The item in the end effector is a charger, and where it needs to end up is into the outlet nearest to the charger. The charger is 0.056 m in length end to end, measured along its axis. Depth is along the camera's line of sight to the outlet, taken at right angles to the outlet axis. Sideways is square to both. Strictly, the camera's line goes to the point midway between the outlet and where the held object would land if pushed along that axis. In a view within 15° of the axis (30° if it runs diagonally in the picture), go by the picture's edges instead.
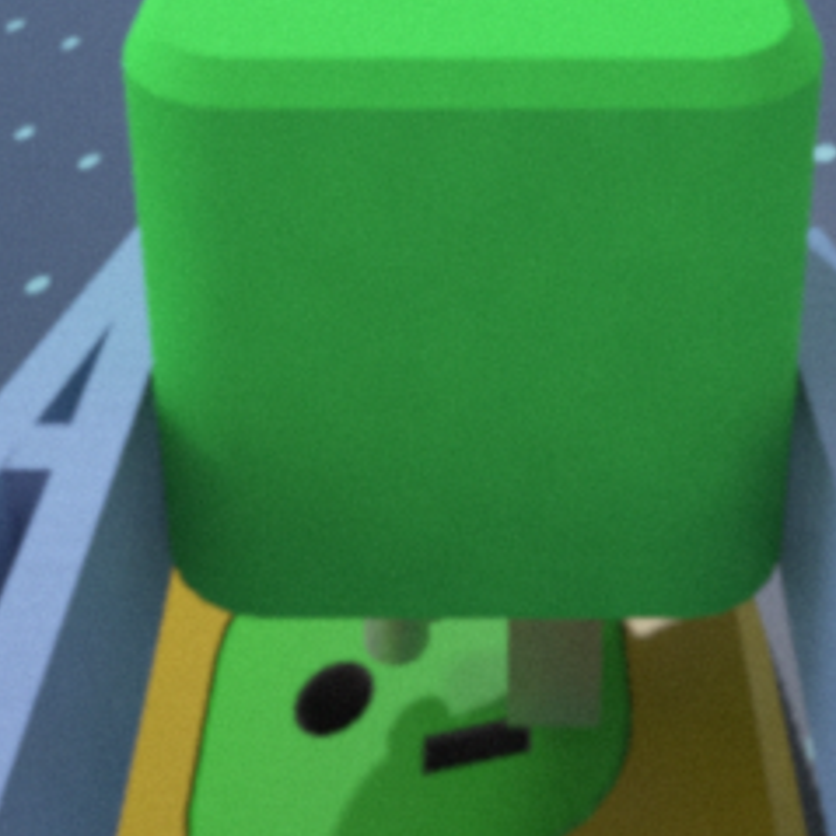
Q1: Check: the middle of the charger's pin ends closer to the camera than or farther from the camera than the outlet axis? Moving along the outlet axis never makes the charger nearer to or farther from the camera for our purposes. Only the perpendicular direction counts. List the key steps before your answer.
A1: Tip at [478, 643], outlet at [410, 681]
Gap along the axis ≈ 2.4 mm
Pushed straight in, it lands at [487, 667]
Its miss has a component of 25.4 px closer to the camera
Scale that way ≈ 10.85 px/mm
Offset = 25.4 / 10.85 = 2.3 mm
=> closer
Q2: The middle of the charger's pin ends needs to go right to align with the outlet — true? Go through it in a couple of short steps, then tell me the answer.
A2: Tip at [478, 643], outlet at [410, 681]
Gap along the axis ≈ 2.4 mm
Pushed straight in, it lands at [487, 667]
Its miss has a component of 77.6 px right
Scale that way ≈ 14.11 px/mm
Offset = 77.6 / 14.11 = 5.5 mm
=> no
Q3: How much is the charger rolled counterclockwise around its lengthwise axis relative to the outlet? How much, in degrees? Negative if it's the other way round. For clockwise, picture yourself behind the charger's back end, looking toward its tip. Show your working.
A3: Across its tip, its midline runs from [365, 643] to [591, 643]
Matched to the outlet, that would run from [364, 643] to [591, 643]
So it's rolled about 0°
=> 0
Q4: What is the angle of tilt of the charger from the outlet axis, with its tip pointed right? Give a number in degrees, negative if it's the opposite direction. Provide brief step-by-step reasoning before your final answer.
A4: Tip at [478, 643]
50 mm back along its center line: [475, 27]
If it were straight, that would be at [242, 59]
The difference has a component of 221.3 px right
At about 16.45 px/mm, that's 221.3 / 16.45 = 13.5 mm
Its back end leans asin(13.5 / 50) = 16° that way, so its tip points left
=> -16
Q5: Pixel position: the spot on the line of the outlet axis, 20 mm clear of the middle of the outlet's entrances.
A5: [322, 476]
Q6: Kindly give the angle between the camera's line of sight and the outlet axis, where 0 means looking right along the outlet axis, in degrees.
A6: 44 degrees
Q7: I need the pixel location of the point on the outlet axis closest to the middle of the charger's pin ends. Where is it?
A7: [399, 657]
